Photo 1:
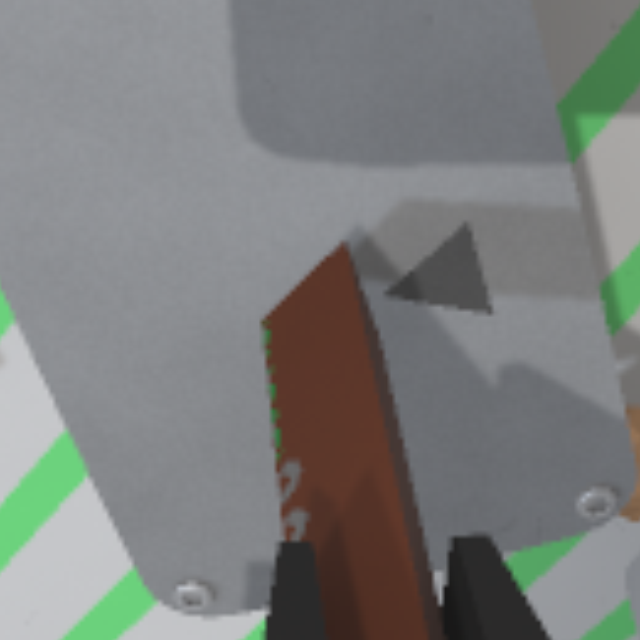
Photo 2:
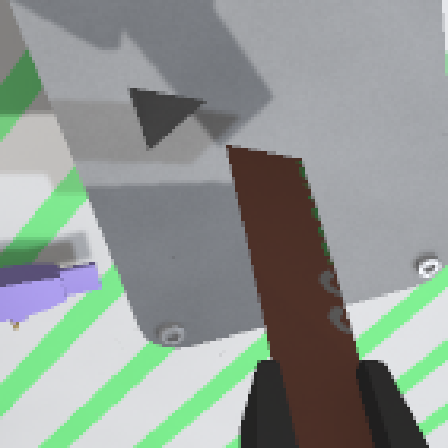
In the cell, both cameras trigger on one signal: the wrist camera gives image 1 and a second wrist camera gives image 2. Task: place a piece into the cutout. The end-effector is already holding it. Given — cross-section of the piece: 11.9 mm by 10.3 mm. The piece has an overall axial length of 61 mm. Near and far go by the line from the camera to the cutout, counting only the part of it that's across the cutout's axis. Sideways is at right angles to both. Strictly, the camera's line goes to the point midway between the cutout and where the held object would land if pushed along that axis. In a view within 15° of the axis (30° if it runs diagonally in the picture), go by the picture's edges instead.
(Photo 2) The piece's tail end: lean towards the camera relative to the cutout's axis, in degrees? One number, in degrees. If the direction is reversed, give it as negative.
-1.0
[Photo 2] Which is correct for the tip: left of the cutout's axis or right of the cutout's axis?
right
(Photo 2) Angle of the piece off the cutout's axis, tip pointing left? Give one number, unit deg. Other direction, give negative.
-3.8
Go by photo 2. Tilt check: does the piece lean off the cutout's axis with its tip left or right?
right
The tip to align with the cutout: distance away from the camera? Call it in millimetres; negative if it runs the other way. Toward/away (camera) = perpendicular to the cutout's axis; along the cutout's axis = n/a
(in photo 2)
-8.1
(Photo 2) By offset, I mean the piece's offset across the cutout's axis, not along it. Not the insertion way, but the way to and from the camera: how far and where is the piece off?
8.1 mm too far from the camera
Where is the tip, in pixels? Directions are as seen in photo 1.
(328, 297)
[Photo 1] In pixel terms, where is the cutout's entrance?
(448, 278)
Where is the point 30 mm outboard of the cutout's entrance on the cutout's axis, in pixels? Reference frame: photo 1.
(483, 467)
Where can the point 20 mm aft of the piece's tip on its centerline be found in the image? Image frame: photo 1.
(350, 421)
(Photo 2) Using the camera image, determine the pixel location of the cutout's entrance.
(161, 113)
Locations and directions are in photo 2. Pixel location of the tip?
(255, 168)
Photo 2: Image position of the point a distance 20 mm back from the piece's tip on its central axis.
(279, 263)
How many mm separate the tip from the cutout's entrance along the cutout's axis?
9.2 mm
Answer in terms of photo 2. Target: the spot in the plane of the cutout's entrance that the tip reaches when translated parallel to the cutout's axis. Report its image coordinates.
(242, 133)
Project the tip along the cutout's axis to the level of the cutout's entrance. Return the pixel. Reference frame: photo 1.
(325, 246)
